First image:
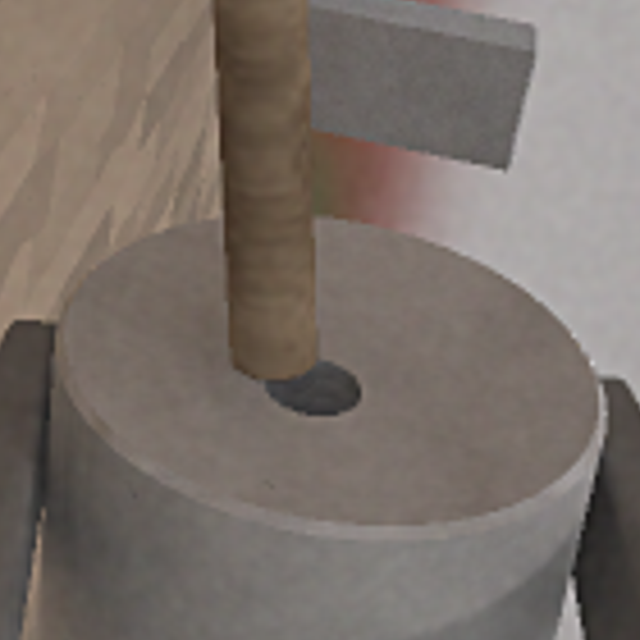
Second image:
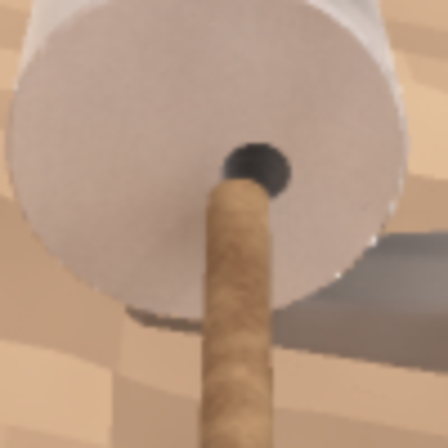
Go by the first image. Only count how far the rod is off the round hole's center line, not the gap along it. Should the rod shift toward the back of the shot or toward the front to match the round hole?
Toward the front

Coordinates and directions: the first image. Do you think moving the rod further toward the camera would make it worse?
No

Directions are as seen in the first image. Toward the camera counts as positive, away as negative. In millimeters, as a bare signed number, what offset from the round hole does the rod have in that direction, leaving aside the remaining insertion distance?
-1.3

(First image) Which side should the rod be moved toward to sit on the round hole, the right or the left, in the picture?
right

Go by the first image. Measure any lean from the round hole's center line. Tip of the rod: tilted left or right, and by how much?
Right by 8°

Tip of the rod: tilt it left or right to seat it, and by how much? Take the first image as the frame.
Left by 8°
